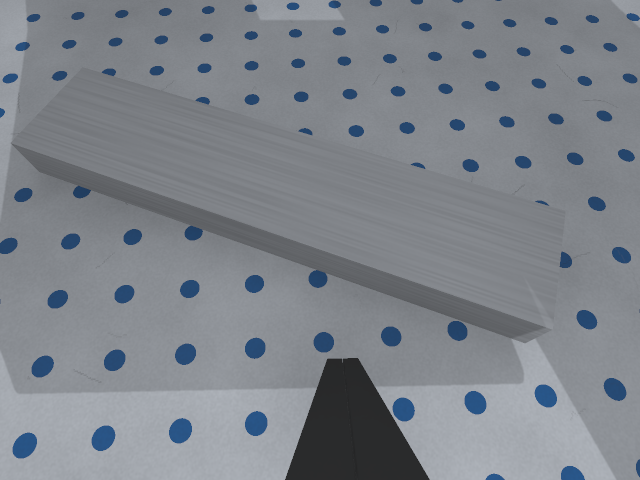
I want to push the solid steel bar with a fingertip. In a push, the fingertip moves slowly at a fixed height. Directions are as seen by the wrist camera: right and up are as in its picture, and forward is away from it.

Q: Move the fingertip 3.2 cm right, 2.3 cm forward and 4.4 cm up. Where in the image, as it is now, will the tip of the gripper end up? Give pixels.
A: (442, 201)

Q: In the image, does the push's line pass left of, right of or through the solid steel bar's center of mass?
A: Right of it

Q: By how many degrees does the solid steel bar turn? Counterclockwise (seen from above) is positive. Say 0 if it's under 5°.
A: 21
